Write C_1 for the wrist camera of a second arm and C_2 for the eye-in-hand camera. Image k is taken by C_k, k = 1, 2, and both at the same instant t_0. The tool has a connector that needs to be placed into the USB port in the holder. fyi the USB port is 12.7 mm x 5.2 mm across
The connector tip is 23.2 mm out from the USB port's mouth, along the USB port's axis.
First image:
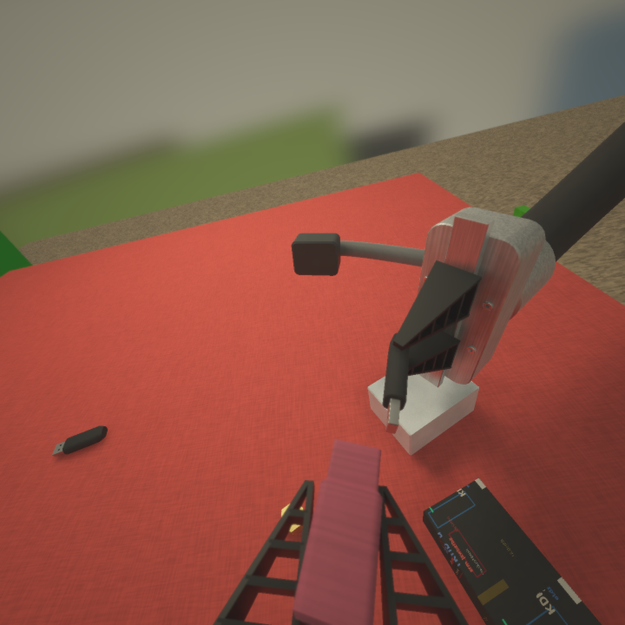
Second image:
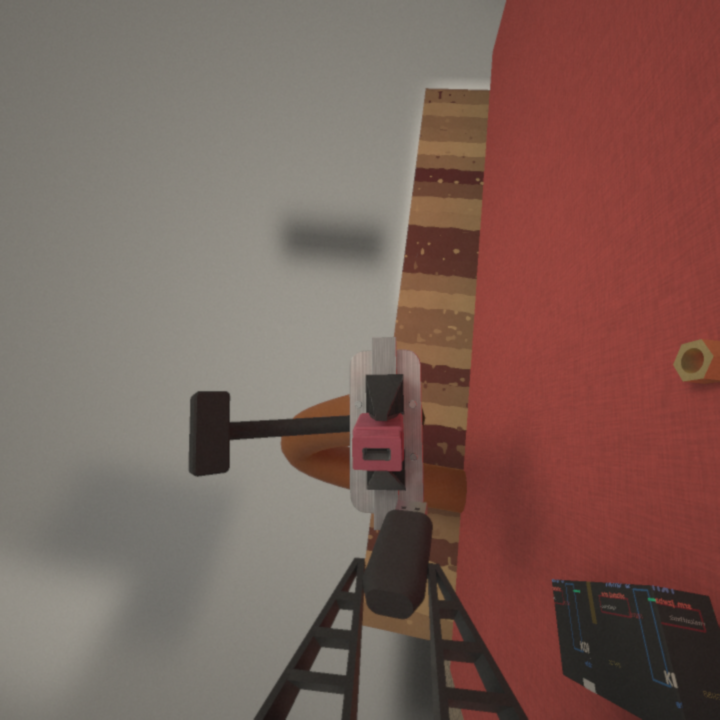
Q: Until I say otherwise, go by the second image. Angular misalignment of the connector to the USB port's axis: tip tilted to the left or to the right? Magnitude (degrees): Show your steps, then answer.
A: Tip at (412,506)
30 mm back along its center line: (400,554)
If it were straight, that would be at (416,555)
The difference has a component of 15.8 px to the left
At about 3.16 px/mm, that's 15.8 / 3.16 = 5.0 mm
Its rear end leans asin(5.0 / 30) = 10° that way, so its tip points to the right
So: Right, 10 degrees
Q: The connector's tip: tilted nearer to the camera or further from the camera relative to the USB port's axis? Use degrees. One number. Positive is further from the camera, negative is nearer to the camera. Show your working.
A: If it were straight, the connector would be seen about 28° from end-on
It's seen about 30° from end-on
Its rear end leans 30 - 28 = 2° further from the camera, so its tip points nearer to the camera
So: -2
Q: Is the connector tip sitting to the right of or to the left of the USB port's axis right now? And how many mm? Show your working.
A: Tip at (412,506), USB port at (376,454)
Gap along the axis ≈ 23.2 mm
Pushed straight in, it lands at (410,481)
Its miss has a component of 34.7 px to the right
Scale that way ≈ 2.1 px/mm
Offset = 34.7 / 2.1 = 16.5 mm
So: Right, 16.5 mm
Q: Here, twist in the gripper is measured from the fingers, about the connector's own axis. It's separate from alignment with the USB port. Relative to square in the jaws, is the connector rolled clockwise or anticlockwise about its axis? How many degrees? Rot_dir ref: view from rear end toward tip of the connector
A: Anticlockwise, 3 degrees
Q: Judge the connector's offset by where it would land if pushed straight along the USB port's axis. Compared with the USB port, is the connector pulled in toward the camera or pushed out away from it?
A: Pushed out
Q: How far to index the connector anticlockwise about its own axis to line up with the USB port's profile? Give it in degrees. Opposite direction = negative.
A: -1
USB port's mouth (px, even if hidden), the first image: (356,458)
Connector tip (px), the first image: (391,429)
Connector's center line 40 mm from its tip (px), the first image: (398,354)
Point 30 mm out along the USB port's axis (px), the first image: (366,390)
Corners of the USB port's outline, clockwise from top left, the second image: (363,448), (389,449), (389,459), (363,459)
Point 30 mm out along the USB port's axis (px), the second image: (371,482)
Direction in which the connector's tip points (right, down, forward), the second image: [0.28, -0.09, 0.96]
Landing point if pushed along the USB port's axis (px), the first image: (388,484)
